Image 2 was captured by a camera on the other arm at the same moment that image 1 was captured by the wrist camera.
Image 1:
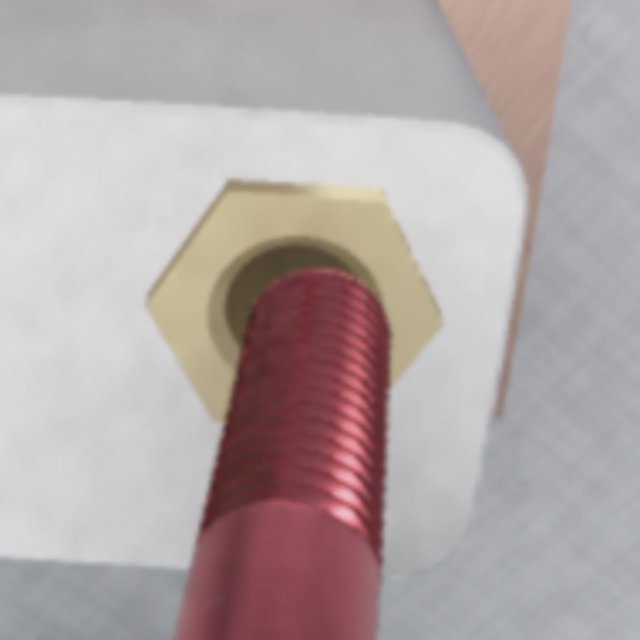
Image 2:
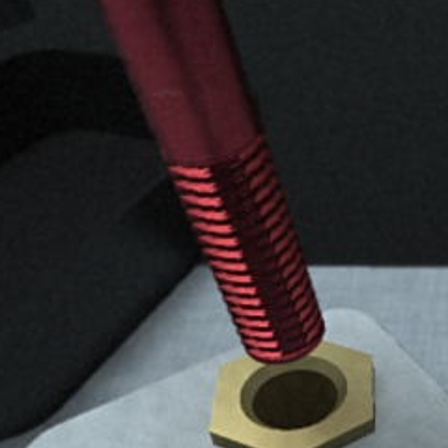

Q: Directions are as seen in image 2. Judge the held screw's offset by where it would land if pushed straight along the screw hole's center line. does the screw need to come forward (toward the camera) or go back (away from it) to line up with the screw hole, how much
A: forward, 4.1 mm
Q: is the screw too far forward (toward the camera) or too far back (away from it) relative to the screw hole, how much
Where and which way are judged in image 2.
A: too far back, 4.1 mm
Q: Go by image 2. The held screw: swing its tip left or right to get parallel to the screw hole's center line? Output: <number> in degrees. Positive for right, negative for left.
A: -6
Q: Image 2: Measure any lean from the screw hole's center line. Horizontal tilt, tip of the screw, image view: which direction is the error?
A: Right
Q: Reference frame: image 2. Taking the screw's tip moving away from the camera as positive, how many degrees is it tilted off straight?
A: 2°
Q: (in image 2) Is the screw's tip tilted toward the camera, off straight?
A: No.
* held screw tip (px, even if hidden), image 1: (318, 332)
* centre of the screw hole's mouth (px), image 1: (295, 316)
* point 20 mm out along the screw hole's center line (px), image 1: (301, 407)
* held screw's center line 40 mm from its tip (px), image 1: (287, 559)
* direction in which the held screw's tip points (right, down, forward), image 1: [0.10, -0.46, 0.88]
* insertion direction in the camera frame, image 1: [-0.01, -0.47, 0.88]
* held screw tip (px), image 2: (284, 336)
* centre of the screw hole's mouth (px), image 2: (293, 391)
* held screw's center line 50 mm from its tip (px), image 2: (193, 90)
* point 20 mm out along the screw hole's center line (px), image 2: (275, 310)
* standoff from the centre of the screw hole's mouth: 10.4 mm
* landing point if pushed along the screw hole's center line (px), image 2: (293, 376)
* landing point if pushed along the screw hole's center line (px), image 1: (314, 288)
